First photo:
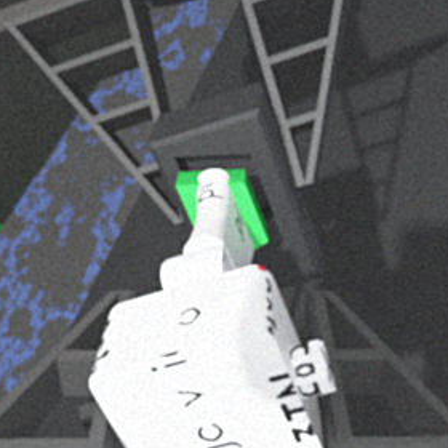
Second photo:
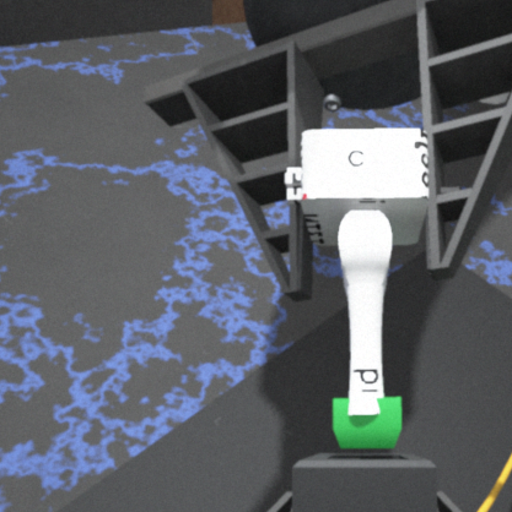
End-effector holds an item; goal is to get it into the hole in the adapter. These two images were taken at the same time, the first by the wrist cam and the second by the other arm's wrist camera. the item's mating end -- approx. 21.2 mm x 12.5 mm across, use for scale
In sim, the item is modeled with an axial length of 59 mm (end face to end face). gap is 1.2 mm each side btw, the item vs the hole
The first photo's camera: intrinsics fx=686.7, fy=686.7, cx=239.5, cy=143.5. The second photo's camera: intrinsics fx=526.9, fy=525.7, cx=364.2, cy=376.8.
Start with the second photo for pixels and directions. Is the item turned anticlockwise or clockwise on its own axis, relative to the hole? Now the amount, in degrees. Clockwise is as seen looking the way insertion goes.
0 degrees

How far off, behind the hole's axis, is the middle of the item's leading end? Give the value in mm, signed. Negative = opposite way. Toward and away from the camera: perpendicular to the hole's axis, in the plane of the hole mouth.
-0.4

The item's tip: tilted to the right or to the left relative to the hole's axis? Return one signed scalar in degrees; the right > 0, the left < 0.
0

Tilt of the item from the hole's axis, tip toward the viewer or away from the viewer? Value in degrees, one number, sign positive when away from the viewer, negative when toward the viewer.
1

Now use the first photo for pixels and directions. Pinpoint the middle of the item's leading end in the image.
(227, 198)

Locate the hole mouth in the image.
(229, 195)

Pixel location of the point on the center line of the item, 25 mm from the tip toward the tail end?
(222, 268)

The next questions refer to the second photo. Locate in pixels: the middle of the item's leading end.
(366, 447)

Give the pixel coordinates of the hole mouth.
(366, 457)

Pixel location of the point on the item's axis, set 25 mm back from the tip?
(365, 323)

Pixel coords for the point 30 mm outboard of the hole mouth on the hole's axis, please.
(366, 309)

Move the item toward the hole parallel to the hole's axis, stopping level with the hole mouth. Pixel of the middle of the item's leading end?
(366, 457)

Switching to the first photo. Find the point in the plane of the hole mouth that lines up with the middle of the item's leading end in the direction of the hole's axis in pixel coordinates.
(228, 194)

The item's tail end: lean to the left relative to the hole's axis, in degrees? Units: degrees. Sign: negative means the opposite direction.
0

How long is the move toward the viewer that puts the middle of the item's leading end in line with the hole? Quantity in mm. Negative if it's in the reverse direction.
-0.4
